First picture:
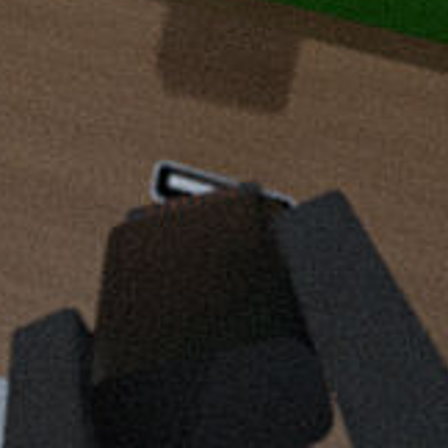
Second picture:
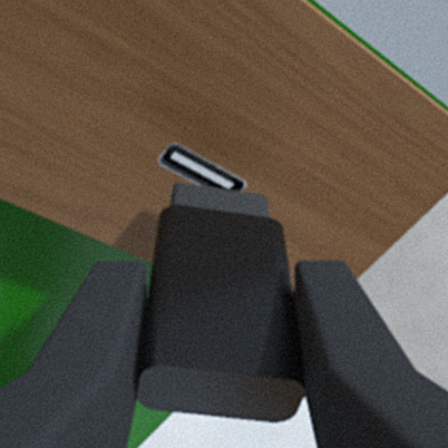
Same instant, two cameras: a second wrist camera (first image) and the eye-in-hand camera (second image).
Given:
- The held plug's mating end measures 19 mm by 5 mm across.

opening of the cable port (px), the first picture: [222, 198]
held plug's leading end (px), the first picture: [196, 212]
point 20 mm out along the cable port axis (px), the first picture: [207, 277]
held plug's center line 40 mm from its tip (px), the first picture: [208, 388]
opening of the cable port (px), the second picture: [203, 173]
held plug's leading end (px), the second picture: [219, 197]
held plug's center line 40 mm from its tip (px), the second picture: [220, 373]
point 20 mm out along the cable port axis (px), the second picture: [220, 235]
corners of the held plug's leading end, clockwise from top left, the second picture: [174, 181], [268, 194], [263, 214], [170, 201]
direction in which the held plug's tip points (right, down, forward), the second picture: [0.00, -0.54, 0.84]
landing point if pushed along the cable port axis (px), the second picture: [214, 180]
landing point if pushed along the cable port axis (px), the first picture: [201, 190]

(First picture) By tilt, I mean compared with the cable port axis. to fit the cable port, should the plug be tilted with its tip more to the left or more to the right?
right

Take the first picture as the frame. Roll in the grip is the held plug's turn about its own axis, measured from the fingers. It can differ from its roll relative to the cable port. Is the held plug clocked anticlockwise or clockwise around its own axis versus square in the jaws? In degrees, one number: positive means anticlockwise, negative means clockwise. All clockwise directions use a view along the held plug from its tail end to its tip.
-11

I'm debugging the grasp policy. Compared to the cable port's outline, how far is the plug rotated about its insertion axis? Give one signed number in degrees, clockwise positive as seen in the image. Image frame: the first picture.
-27°

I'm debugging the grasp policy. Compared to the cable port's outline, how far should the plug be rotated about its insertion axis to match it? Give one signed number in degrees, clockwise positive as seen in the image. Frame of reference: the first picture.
27°

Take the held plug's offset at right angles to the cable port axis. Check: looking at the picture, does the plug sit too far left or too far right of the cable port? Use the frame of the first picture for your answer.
Too far left

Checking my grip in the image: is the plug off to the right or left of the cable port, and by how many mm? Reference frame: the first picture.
Left, 3 mm

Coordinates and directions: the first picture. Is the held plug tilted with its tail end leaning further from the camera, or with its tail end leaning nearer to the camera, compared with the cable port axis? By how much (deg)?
nearer, 7°

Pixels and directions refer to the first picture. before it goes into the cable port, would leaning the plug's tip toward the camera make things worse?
no

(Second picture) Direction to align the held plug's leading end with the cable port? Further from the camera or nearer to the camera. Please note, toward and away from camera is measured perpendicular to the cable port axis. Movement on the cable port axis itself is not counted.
nearer

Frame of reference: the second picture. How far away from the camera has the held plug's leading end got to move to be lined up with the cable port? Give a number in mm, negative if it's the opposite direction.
-3
